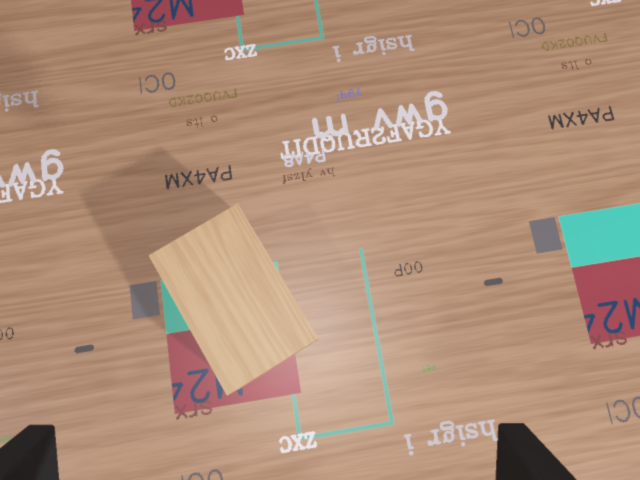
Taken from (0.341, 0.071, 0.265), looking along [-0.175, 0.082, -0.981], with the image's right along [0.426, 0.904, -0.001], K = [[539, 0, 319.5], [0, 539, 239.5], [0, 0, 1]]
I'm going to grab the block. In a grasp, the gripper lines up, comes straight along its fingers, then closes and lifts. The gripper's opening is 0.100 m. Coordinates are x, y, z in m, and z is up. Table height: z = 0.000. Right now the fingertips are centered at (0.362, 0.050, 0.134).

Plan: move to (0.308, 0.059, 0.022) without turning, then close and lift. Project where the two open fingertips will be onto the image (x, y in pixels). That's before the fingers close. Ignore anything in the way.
(154, 290) and (376, 289)

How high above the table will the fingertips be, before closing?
0.022 m

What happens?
It's held firmly, and lifts cleanly.

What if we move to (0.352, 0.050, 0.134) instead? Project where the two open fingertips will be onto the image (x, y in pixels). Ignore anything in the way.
(44, 429) and (475, 428)
